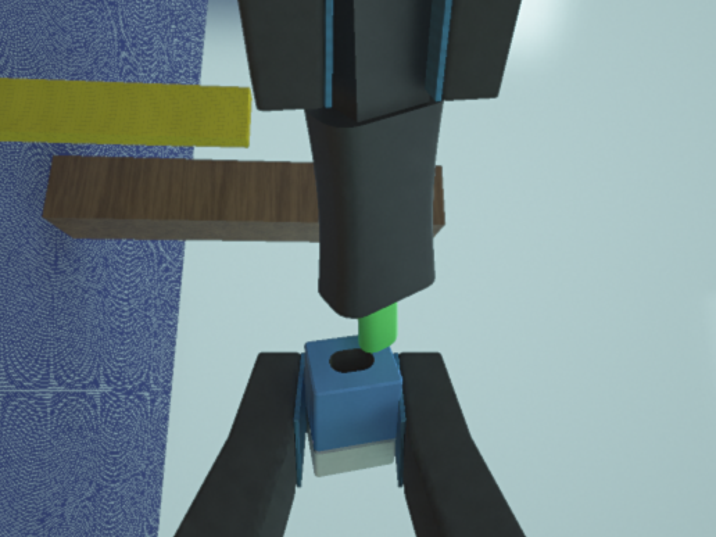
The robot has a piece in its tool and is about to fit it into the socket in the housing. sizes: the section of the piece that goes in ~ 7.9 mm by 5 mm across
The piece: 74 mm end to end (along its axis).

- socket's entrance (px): (351, 360)
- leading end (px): (377, 340)
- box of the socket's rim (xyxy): [329, 348, 373, 372]
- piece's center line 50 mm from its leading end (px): (374, 94)
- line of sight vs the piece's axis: 45 degrees
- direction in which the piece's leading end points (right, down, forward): [0.03, 0.87, 0.50]
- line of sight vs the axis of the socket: 44 degrees
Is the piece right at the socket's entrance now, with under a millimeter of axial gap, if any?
yes
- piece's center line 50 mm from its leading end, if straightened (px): (394, 93)
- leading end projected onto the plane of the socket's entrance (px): (377, 341)
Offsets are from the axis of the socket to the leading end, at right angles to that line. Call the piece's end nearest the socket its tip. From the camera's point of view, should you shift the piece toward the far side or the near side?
The near side
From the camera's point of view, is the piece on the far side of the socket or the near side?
The far side
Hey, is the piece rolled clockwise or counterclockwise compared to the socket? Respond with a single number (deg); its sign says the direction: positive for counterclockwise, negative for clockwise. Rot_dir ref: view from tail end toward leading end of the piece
+20
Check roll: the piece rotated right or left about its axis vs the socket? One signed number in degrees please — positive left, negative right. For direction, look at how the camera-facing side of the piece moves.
-20
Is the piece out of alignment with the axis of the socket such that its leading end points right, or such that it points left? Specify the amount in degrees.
right, 3 degrees
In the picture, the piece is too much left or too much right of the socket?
Too much right
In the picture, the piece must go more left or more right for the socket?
More left
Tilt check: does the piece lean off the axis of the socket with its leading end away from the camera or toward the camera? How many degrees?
0 degrees
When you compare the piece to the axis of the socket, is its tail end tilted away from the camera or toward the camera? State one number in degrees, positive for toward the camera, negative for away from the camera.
0
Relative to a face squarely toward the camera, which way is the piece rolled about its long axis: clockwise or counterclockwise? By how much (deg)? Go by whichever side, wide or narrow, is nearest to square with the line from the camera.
counterclockwise, 34 degrees
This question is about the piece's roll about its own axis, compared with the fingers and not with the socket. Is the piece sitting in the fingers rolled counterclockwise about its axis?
yes
